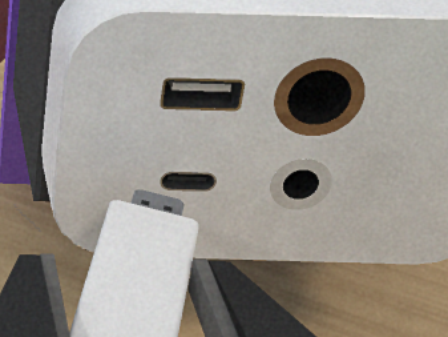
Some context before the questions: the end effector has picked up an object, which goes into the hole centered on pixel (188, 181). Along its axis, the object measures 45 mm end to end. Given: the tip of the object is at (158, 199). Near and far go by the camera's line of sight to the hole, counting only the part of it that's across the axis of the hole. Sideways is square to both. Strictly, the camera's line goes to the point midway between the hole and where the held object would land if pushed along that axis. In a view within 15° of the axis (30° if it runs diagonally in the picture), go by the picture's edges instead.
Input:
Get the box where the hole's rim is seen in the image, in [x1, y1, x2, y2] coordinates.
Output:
[162, 173, 214, 189]
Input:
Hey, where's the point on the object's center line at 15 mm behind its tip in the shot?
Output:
(143, 259)
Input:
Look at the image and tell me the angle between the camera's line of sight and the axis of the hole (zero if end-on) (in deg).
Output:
37
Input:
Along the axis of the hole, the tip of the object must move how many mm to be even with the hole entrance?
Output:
5.1 mm
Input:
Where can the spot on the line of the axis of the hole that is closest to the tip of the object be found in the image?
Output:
(195, 199)
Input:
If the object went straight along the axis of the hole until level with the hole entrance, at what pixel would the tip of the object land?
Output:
(152, 181)
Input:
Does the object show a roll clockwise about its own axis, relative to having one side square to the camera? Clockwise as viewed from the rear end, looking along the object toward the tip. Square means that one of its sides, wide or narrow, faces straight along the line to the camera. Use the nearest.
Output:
no
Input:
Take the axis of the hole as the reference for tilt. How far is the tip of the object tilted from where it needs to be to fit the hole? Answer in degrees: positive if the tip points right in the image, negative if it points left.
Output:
+21°
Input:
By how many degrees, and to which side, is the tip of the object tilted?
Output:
21° to the right
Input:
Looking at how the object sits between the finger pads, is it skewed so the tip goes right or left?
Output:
right
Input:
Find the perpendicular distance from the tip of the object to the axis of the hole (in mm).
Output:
6.1
